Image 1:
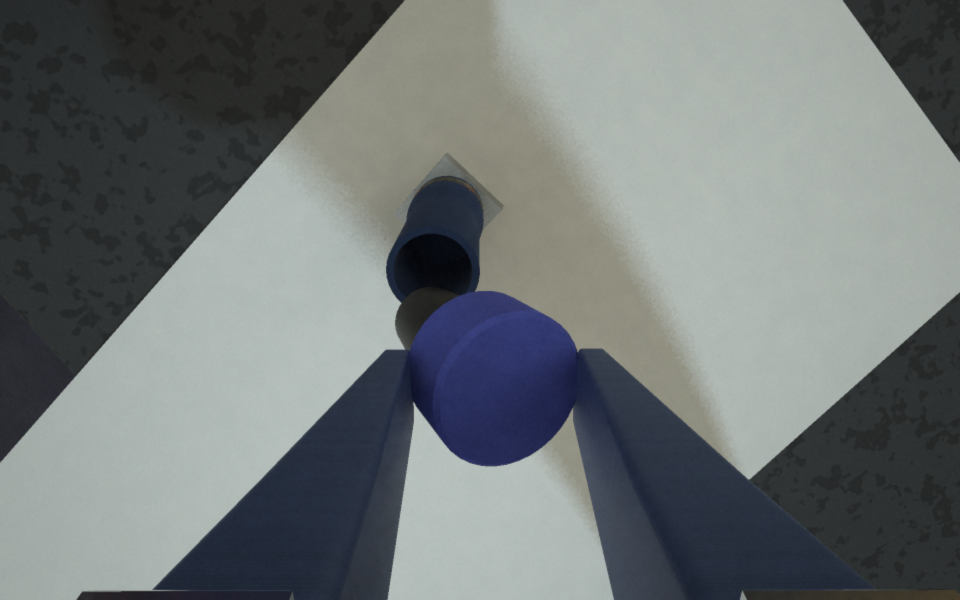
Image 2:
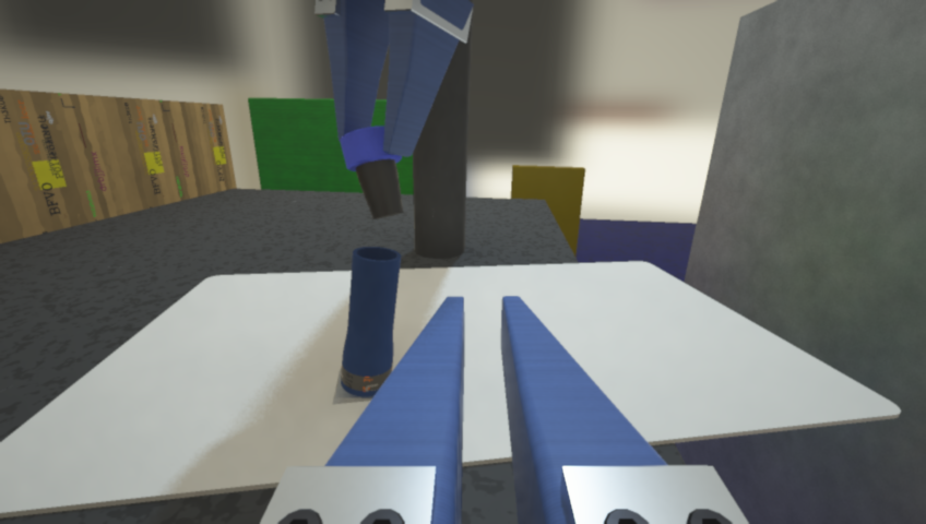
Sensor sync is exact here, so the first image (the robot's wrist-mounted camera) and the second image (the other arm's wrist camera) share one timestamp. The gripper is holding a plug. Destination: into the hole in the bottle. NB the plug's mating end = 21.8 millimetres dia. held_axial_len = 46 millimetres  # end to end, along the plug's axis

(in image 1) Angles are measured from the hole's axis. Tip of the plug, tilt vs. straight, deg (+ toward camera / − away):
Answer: -10°
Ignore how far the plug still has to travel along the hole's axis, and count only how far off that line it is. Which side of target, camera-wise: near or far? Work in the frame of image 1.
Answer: Far.
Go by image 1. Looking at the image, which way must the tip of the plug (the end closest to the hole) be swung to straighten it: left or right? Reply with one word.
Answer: right
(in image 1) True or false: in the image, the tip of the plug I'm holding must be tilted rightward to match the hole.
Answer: True
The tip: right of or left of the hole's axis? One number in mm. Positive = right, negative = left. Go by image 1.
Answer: 1.5
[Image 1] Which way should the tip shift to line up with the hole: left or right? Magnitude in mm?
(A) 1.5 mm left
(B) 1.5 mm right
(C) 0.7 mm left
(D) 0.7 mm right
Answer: A
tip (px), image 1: [428, 319]
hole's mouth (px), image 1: [432, 272]
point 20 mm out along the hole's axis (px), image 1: [427, 296]
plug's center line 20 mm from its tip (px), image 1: [458, 346]
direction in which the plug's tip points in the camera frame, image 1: [-0.41, -0.25, 0.88]
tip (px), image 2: [388, 215]
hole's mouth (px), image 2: [377, 253]
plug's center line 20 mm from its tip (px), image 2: [379, 180]
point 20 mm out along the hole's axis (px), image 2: [380, 219]
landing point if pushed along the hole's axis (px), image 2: [384, 252]
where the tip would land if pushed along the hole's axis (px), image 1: [434, 291]
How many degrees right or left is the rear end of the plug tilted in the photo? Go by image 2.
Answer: 19° left.
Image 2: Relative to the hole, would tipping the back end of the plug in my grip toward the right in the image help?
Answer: Yes
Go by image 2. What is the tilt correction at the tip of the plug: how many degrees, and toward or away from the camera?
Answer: 16° away from the camera
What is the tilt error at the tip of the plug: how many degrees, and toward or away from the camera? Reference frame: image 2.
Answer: 16° toward the camera
